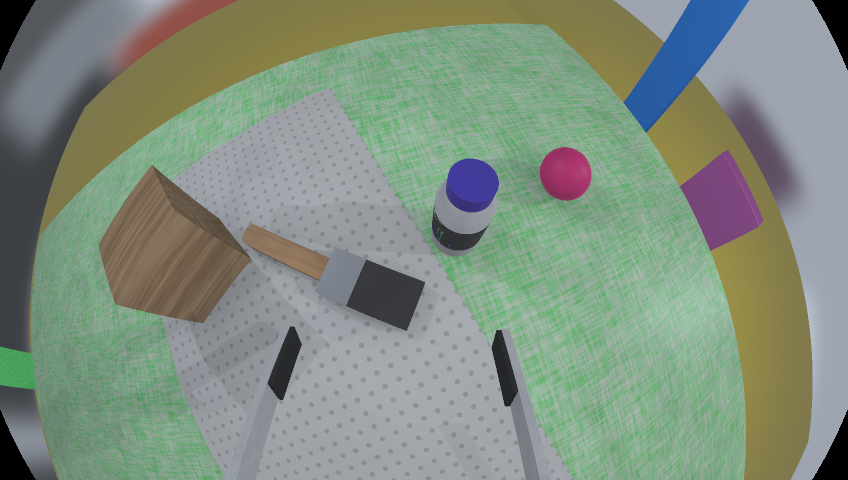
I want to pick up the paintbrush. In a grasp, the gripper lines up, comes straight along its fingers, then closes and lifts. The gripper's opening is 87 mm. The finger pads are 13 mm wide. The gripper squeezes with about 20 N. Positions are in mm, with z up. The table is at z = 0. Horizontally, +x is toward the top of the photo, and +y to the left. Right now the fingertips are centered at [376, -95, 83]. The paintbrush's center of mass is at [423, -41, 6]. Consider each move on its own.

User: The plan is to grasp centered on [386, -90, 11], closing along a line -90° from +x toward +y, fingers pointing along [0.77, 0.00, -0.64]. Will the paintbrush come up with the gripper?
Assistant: No

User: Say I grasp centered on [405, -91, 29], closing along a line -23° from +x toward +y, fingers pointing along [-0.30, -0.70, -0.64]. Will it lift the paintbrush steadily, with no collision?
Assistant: No.
